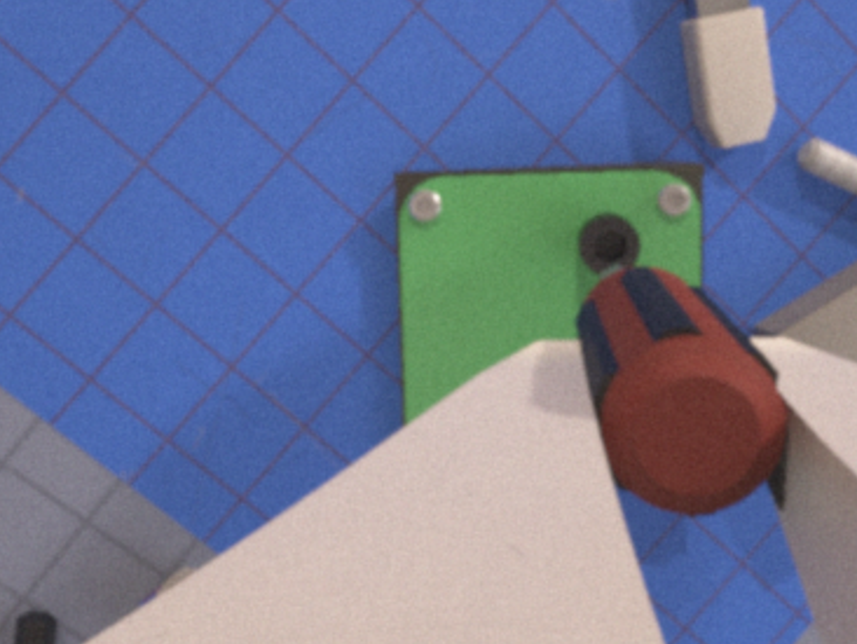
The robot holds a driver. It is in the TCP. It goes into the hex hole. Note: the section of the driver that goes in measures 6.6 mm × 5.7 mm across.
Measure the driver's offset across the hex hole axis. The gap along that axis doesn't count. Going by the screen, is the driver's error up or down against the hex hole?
The error is down on the screen.
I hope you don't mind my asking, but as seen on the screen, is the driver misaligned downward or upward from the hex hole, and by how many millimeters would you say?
Downward, 3 mm
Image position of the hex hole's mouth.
(610, 246)
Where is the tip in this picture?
(616, 282)
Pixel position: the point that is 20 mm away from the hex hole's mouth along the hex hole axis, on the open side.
(617, 259)
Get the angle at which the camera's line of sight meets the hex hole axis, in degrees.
8°
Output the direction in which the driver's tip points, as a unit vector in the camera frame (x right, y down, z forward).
[0.08, -0.19, 0.98]
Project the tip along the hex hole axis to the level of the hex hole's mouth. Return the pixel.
(605, 261)
